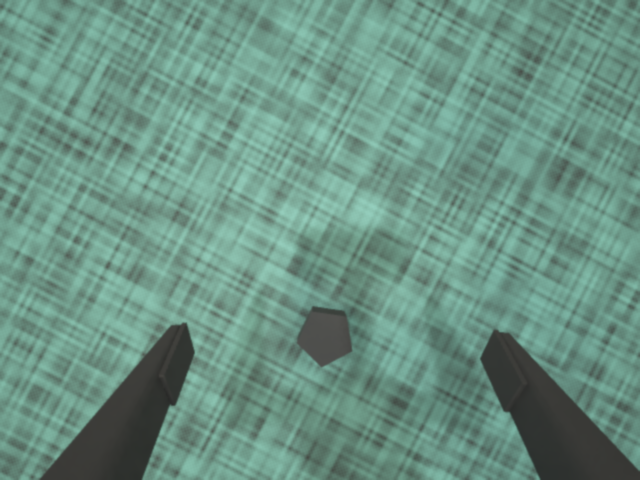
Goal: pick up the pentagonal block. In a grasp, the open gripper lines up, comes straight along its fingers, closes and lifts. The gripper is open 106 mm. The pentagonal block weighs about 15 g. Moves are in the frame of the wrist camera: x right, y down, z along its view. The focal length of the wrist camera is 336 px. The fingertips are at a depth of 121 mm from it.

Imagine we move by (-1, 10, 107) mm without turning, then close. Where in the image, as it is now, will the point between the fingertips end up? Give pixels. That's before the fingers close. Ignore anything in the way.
(328, 307)

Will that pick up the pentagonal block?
Yes
